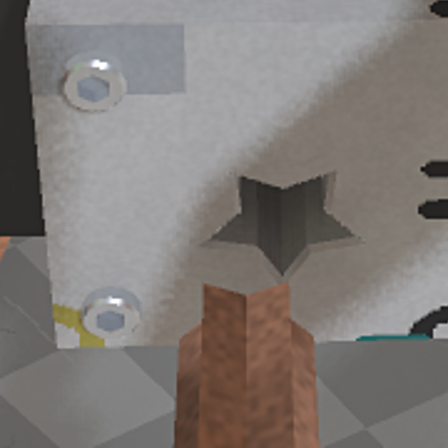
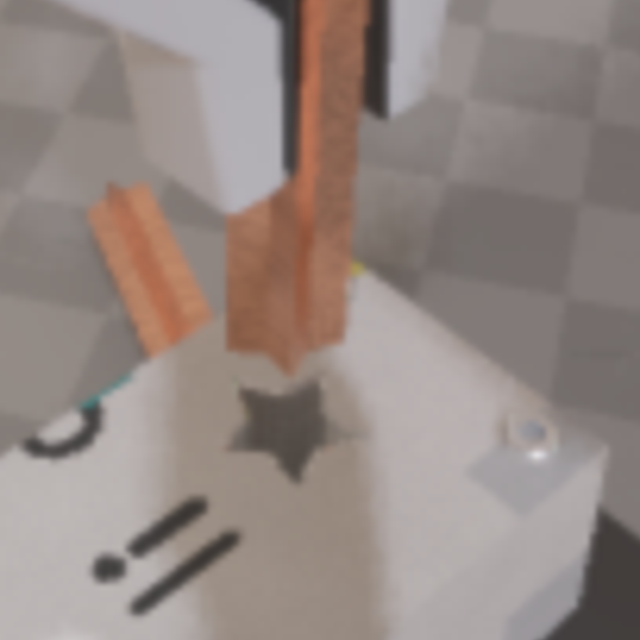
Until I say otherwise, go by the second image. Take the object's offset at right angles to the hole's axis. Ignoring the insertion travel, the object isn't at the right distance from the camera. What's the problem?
It's too far from the camera.

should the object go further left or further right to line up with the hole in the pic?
further right

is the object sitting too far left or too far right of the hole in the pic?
too far left

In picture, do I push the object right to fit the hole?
Yes
